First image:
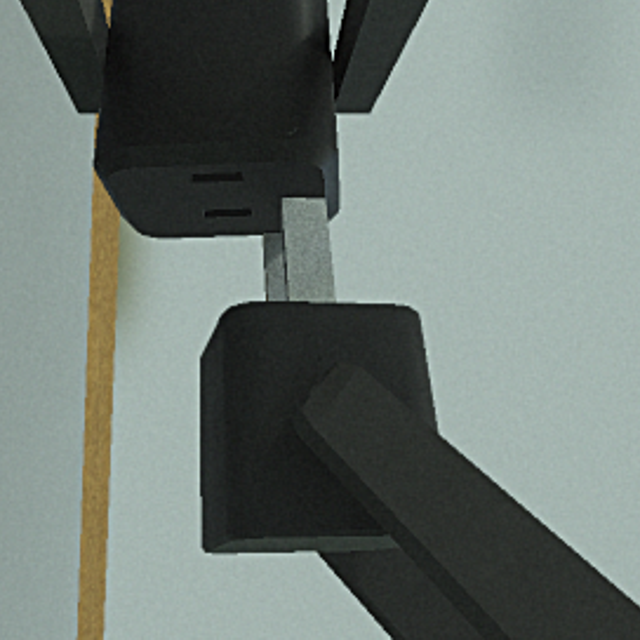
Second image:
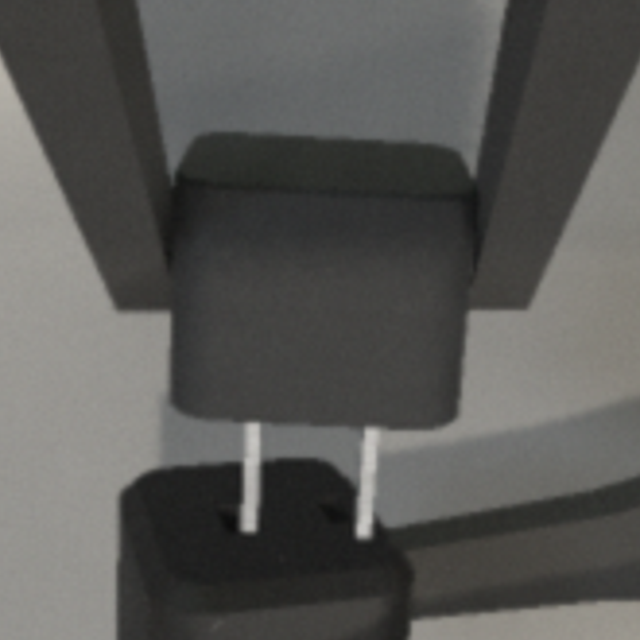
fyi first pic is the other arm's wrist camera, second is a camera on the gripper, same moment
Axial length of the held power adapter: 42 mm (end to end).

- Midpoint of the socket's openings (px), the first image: (222, 196)
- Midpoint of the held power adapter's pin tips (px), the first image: (292, 216)
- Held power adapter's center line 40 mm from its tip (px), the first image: (316, 525)
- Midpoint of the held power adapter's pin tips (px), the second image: (306, 524)
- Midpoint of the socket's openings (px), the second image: (282, 513)
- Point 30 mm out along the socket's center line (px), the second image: (292, 275)
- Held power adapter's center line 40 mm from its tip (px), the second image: (326, 180)
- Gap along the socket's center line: 3.7 mm
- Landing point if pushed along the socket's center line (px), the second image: (305, 553)
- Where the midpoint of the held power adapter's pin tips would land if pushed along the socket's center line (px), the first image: (291, 193)
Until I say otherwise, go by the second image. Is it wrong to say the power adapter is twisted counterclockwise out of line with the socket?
Yes
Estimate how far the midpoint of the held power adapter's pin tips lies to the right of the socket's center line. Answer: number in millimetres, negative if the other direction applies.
+2.8
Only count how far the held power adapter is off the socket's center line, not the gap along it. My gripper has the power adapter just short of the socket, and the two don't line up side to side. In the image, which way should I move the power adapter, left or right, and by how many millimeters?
Left, 2.8 mm
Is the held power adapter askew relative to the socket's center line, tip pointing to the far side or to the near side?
Far side
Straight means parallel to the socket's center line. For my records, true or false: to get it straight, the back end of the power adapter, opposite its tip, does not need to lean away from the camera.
False
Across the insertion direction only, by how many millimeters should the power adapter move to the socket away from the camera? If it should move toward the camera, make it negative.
+10.1 mm
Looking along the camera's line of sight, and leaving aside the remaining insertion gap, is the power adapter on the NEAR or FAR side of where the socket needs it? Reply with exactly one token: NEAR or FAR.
NEAR
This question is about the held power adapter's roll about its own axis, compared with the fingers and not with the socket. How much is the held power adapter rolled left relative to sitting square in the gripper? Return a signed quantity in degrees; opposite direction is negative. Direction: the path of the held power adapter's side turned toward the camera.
0
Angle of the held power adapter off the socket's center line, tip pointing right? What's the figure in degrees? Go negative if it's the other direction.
-1
